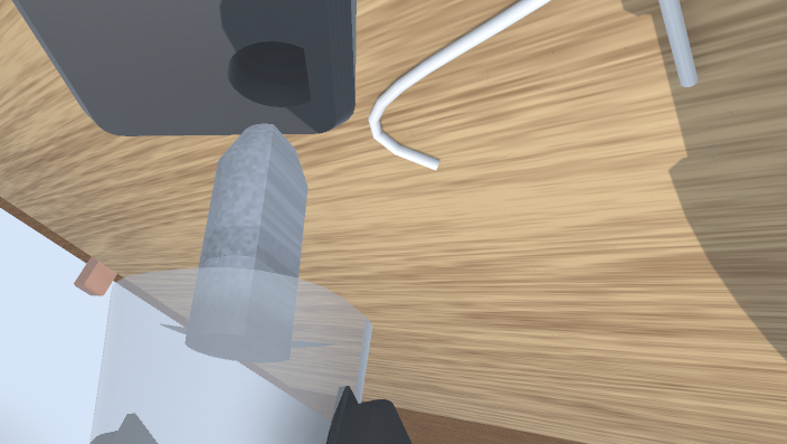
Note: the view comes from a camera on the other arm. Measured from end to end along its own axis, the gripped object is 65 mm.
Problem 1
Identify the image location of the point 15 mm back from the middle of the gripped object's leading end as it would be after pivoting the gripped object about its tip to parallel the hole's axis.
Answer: (258, 282)

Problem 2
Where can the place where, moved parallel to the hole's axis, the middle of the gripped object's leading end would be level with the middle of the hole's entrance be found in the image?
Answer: (276, 68)

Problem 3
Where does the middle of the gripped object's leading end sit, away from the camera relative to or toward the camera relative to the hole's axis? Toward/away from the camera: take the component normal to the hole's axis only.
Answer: Toward

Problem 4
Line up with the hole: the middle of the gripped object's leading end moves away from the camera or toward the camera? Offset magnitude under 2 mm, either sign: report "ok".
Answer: ok

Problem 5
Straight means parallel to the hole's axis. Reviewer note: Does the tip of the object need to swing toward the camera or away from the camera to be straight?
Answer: The tip needs to swing 3° away from the camera.

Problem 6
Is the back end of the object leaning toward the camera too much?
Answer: No

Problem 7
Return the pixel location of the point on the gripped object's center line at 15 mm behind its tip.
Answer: (250, 285)

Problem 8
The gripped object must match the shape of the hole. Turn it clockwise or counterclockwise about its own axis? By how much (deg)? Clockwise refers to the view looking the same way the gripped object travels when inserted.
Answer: 21° clockwise

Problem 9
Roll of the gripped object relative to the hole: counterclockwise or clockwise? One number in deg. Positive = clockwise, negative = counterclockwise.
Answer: -21

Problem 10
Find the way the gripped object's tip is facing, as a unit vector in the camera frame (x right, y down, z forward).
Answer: [0.08, -0.89, 0.44]

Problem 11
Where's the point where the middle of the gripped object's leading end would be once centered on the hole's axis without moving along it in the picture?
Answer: (270, 146)

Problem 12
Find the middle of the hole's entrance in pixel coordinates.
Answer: (276, 76)

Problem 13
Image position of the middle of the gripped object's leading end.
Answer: (270, 139)

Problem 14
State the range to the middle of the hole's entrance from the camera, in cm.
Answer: 7.0 cm

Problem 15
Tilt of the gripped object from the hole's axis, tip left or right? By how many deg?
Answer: 3° right

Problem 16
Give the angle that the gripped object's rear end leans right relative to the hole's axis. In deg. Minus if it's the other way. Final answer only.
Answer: -3
